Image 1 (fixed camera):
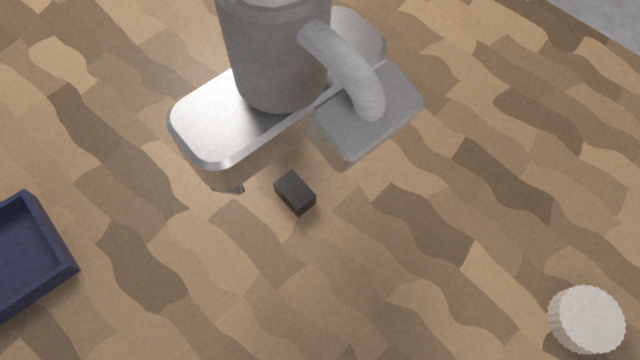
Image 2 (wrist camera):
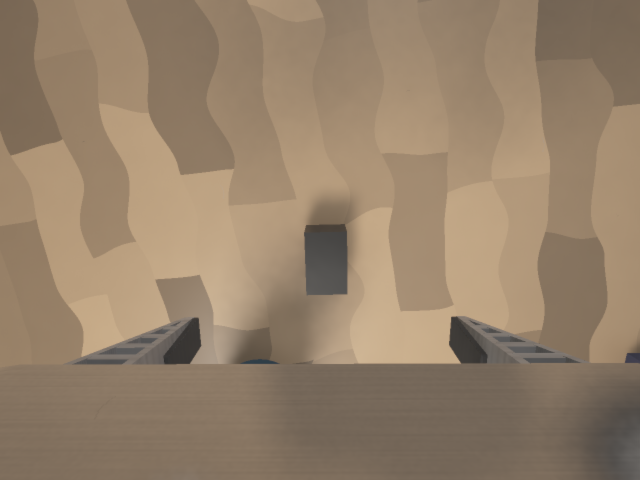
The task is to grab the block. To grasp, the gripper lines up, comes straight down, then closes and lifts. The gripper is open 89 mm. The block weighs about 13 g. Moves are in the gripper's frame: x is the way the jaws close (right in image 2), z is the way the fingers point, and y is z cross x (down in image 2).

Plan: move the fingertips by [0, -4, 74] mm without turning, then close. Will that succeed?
Yes

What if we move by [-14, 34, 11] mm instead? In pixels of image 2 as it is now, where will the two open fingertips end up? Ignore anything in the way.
[182, 394] and [399, 393]

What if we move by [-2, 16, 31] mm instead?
[220, 332] and [418, 331]

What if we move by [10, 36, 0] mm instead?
[233, 417] and [468, 417]

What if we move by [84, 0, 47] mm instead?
[405, 284] and [591, 283]
